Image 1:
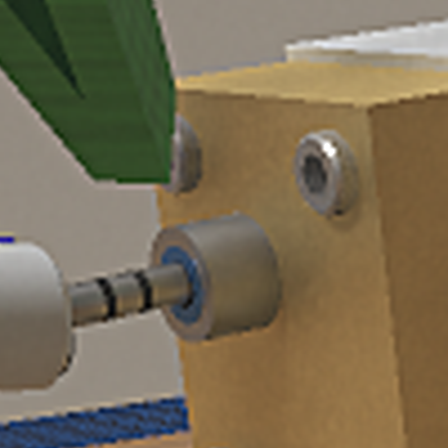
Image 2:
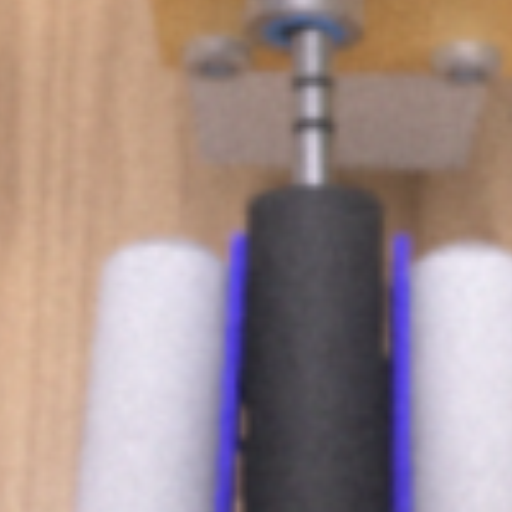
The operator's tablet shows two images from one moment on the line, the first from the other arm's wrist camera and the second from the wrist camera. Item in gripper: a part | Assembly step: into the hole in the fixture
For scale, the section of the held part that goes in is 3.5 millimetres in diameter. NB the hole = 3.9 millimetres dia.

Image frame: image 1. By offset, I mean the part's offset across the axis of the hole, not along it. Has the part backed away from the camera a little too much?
No

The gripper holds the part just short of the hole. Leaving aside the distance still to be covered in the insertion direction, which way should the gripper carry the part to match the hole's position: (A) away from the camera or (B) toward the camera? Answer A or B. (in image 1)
A

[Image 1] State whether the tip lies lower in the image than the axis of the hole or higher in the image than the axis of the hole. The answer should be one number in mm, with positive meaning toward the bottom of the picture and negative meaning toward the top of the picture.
-0.2

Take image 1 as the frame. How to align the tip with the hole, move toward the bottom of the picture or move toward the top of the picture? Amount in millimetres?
down, 0.2 mm
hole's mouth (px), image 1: (181, 285)
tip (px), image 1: (183, 281)
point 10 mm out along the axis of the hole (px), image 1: (77, 307)
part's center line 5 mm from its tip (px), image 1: (133, 293)
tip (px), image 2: (312, 33)
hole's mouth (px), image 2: (303, 32)
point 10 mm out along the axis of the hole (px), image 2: (299, 153)
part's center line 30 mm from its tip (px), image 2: (316, 432)
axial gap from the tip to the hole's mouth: 0.2 mm
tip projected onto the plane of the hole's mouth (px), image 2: (312, 31)
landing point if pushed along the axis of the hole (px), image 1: (185, 281)
